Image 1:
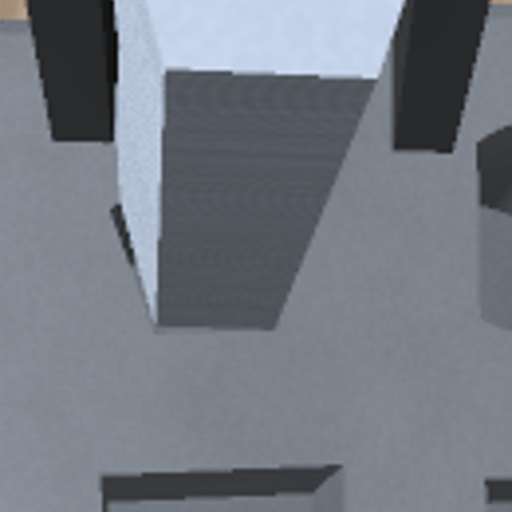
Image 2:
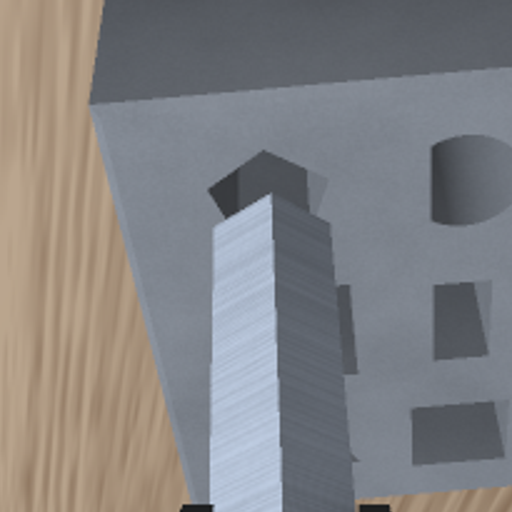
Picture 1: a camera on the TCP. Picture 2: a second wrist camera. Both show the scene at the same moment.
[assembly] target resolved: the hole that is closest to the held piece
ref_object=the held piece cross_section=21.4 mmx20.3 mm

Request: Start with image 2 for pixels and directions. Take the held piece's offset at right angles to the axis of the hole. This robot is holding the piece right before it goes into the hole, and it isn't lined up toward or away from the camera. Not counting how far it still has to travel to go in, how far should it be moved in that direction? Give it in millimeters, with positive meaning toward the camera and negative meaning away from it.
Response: +1.8 mm

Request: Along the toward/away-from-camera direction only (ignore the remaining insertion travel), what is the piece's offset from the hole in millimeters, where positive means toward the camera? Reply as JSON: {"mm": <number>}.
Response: {"mm": -1.8}

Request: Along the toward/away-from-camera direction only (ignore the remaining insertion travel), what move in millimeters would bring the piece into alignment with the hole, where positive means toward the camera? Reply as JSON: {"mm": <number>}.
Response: {"mm": 1.8}

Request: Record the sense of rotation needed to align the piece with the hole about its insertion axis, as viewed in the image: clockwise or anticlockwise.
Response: anticlockwise

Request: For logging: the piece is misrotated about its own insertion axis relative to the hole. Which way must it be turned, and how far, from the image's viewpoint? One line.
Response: counterclockwise 4 degrees
